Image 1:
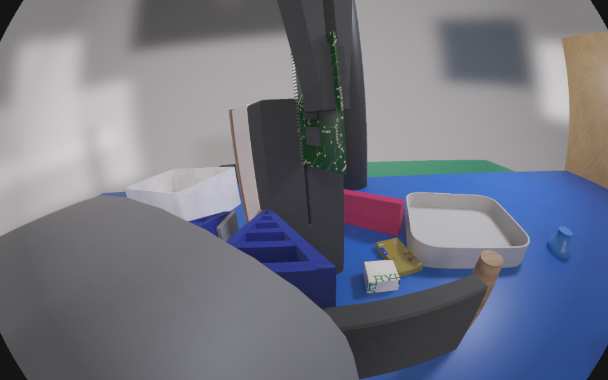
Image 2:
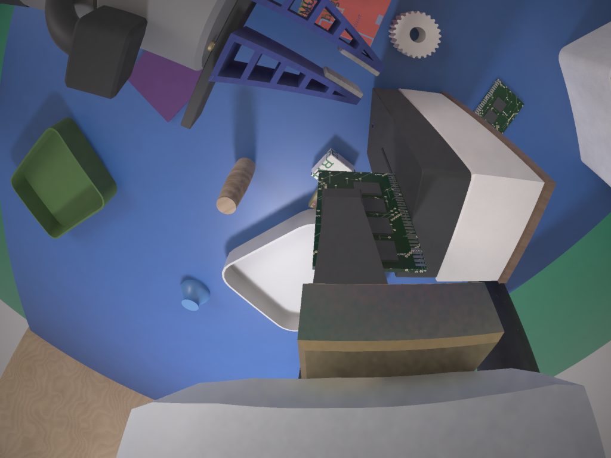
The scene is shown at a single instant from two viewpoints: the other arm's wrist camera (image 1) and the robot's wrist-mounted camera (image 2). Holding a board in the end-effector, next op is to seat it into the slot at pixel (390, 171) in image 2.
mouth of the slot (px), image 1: (306, 177)
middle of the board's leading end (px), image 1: (296, 108)
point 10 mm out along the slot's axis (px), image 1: (315, 180)
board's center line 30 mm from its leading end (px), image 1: (329, 102)
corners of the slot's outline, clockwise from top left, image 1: (301, 124), (303, 124), (311, 223), (309, 224)
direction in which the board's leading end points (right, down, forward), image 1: [-0.55, -0.22, 0.80]
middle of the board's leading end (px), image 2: (408, 212)
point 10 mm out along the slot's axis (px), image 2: (372, 170)
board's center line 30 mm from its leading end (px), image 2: (336, 209)
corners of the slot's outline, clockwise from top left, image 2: (381, 146), (402, 203), (402, 207), (381, 148)
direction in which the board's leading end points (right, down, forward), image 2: [1.00, 0.04, -0.06]
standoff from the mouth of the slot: 0 mm
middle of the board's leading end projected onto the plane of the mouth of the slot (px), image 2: (408, 212)
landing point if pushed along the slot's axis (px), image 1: (296, 108)
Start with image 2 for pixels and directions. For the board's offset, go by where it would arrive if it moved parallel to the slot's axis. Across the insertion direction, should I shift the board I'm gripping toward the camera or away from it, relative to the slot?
I should shift it away from the camera.
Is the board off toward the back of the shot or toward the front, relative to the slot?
Toward the front
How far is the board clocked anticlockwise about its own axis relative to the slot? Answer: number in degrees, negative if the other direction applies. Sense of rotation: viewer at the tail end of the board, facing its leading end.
1
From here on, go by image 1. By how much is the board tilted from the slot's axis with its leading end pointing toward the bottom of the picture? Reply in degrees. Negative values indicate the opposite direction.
0
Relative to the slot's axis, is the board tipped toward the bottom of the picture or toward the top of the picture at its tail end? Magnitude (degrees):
0°
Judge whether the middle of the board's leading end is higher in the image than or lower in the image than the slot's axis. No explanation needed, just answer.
higher
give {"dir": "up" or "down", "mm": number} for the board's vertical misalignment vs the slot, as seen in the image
{"dir": "up", "mm": 41}
